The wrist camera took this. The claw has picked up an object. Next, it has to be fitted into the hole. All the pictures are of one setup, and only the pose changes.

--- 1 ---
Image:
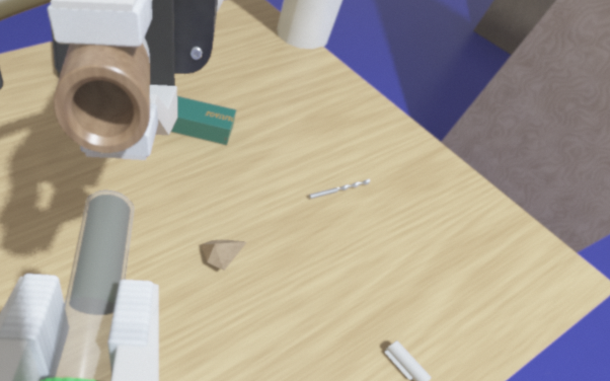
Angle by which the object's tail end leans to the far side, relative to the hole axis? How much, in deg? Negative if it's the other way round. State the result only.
11
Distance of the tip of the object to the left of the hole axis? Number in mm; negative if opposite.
-5.0

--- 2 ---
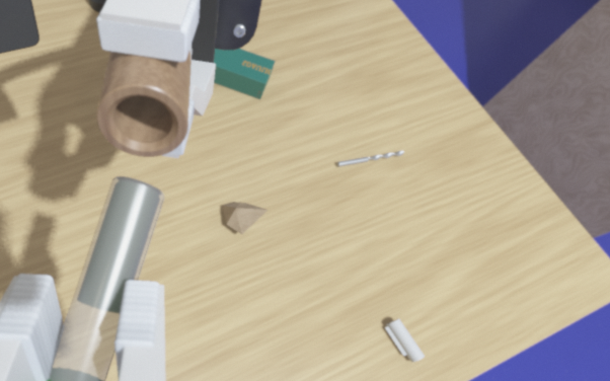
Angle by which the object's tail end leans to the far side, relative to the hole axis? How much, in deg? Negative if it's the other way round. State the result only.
28
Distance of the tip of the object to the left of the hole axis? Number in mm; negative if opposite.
-1.4

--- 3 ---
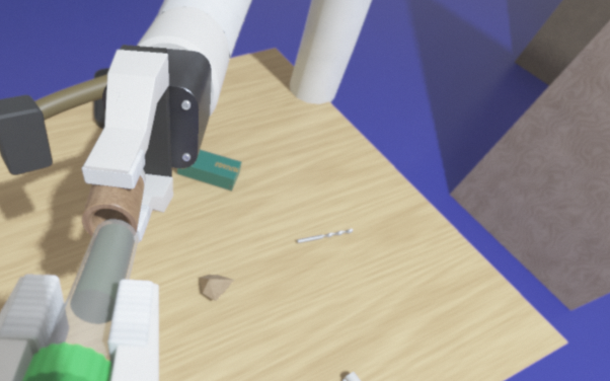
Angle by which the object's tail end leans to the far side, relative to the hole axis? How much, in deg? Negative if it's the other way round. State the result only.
-12
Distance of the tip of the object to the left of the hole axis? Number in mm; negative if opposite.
-3.6

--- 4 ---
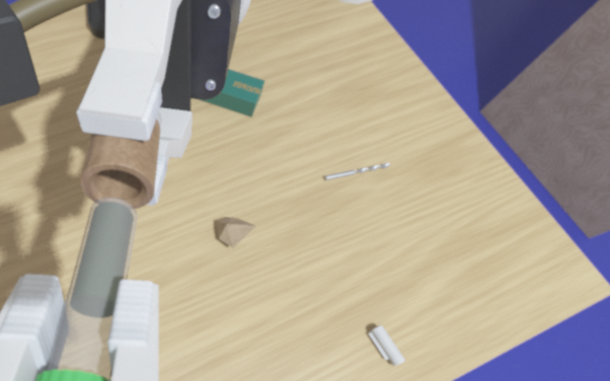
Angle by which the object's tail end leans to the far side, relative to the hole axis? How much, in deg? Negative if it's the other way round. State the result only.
-7
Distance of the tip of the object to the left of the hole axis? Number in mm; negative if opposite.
-0.2

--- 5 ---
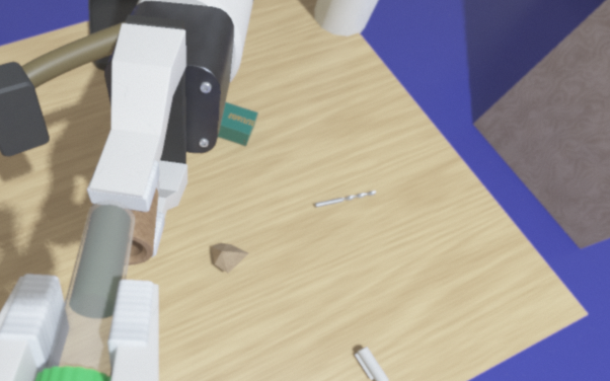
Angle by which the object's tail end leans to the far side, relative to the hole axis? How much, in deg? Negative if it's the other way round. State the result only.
-9
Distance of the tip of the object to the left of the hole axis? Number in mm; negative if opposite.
5.2

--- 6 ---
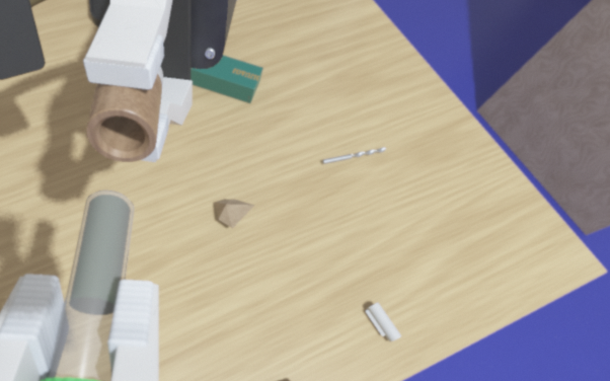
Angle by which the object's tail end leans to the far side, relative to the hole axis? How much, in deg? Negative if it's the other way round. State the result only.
0
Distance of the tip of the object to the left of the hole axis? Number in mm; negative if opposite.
0.0

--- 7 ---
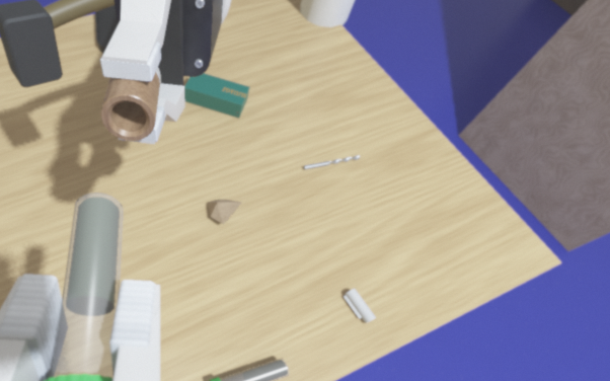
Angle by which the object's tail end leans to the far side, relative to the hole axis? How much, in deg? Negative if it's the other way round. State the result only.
0
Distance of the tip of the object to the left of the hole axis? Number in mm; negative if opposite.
4.3

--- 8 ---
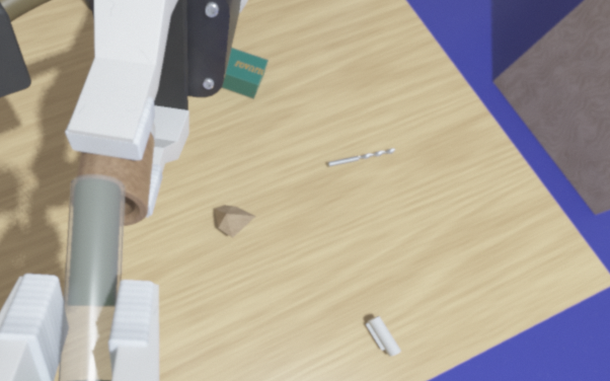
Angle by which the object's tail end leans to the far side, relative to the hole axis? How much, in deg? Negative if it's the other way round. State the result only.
15
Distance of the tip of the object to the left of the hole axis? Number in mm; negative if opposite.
4.6
